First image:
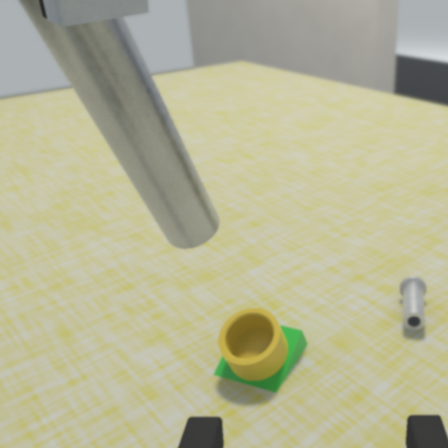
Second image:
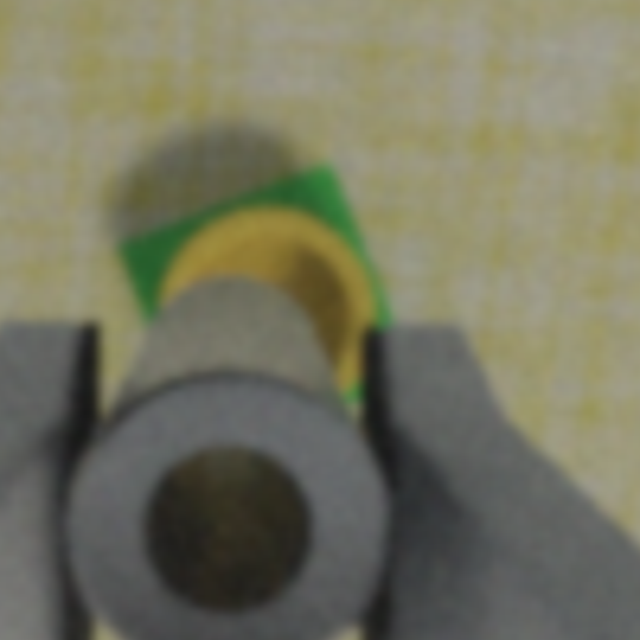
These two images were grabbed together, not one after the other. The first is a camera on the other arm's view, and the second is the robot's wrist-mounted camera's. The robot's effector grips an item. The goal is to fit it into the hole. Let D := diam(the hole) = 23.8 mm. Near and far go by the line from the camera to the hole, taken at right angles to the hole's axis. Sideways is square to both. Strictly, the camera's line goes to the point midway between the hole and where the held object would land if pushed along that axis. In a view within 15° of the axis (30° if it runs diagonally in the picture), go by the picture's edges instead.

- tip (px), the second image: [230, 363]
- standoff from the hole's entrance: 85.3 mm
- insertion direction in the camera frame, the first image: [0.15, 0.62, 0.77]
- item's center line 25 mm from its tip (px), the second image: [229, 384]
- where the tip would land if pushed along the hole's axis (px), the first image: [255, 342]

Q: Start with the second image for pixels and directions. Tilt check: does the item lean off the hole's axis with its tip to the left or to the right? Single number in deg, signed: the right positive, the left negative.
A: 0
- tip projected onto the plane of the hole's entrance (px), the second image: [230, 314]
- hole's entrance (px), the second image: [267, 318]
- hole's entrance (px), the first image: [248, 335]
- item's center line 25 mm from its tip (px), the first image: [164, 175]
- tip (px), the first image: [192, 226]
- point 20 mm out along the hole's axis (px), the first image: [237, 313]

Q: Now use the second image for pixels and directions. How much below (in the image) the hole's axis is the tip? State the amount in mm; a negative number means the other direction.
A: -0.6
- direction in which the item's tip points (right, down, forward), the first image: [0.15, 0.62, 0.77]

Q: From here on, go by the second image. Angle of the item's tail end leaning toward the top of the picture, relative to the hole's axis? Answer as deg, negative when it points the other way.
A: 0
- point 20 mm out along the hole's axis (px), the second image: [269, 328]

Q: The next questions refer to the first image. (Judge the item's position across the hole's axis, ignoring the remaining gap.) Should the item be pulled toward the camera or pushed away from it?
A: pushed

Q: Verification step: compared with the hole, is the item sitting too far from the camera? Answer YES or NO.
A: NO
